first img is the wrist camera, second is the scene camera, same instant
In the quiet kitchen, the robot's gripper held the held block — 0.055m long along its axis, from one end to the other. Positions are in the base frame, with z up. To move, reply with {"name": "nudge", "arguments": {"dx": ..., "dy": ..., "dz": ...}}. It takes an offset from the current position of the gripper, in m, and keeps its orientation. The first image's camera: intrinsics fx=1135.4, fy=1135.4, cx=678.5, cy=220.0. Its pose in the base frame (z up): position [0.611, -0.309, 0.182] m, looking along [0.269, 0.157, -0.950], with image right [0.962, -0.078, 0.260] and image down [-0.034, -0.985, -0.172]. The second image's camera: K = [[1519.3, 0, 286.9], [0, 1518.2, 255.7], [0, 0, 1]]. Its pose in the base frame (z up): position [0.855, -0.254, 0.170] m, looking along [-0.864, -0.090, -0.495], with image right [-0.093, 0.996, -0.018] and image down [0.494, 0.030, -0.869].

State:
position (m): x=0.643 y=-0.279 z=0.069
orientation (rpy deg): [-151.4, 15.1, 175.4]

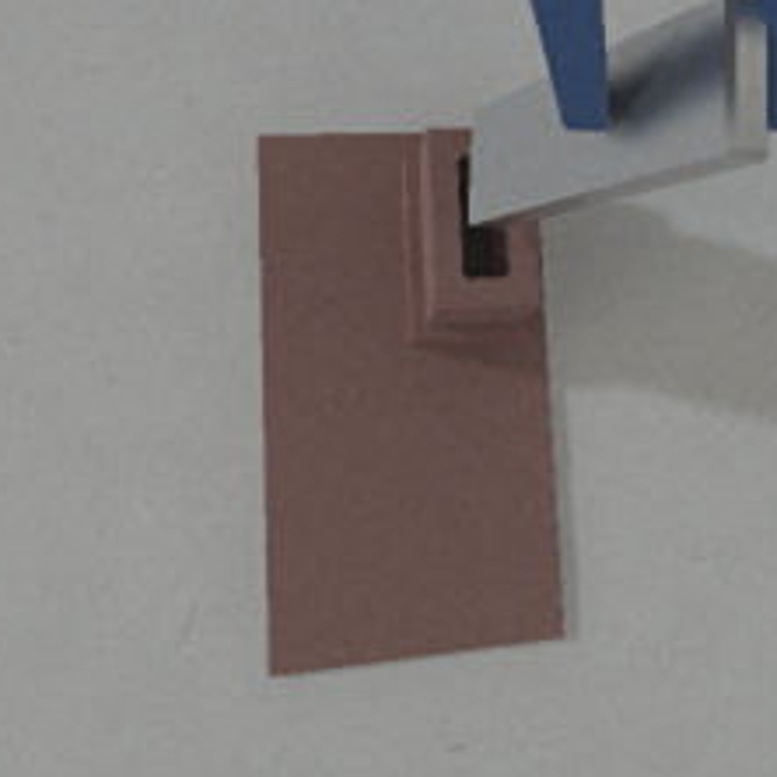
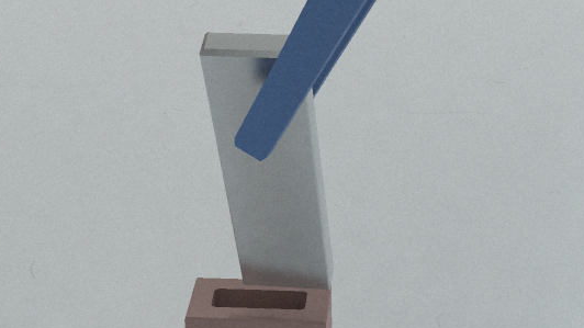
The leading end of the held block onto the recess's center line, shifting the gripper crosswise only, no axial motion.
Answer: {"name": "nudge", "arguments": {"dx": 0.000, "dy": -0.005, "dz": 0.000}}
